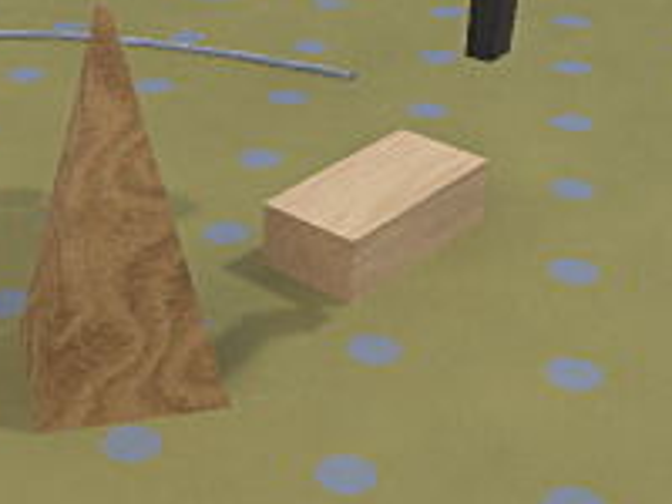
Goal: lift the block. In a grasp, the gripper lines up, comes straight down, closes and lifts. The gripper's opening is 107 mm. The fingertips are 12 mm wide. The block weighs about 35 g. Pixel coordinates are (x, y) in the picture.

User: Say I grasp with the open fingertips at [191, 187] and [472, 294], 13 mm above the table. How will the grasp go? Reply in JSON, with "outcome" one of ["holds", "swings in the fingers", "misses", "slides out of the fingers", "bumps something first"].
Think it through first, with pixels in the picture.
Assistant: Way in: clear.
The fingers overlap it by 9 mm from their tips.
Width at the pads: 35 mm
Once gripped, the pads press on it about 5° from head-on.
Weight: about 35 g
Center of mass: [377, 210], 28 mm horizontally from the middle of where it's gripped
The pads can hold that.
Answer: {"outcome": "holds"}
